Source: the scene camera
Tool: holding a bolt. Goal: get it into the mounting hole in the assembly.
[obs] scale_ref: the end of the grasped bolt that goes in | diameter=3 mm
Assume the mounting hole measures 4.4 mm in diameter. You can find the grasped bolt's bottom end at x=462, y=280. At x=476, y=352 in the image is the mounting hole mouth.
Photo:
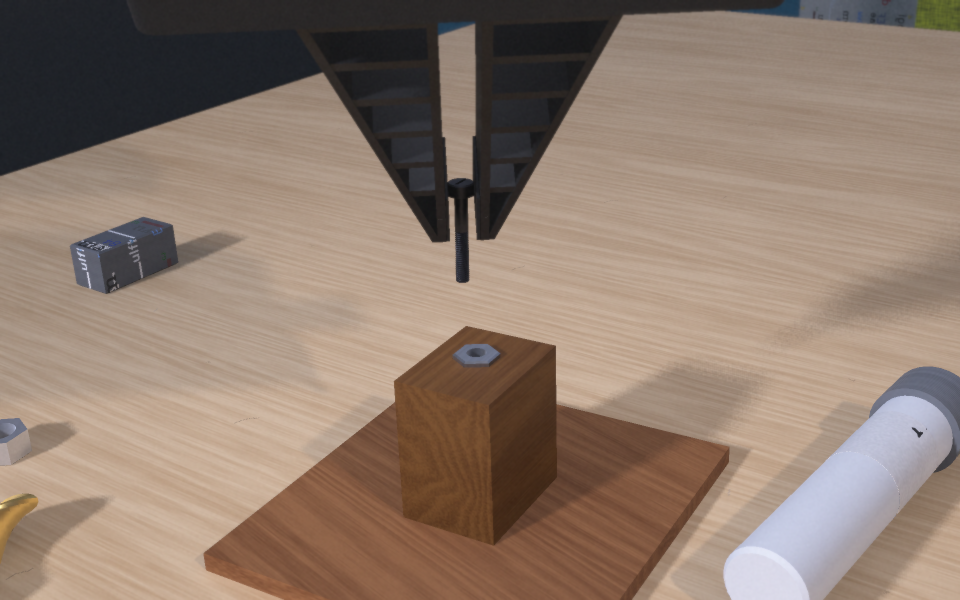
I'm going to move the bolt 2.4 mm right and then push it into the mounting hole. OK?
Yes. It's already straight, so go ahead.
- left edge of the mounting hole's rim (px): x=466, y=352
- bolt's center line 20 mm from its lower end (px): x=460, y=192
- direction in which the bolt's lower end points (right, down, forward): [0.01, 0.91, 0.41]
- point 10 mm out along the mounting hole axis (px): x=474, y=311
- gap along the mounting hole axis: 17.5 mm
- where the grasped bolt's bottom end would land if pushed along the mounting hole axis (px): x=465, y=353
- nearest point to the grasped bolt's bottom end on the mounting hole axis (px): x=473, y=280
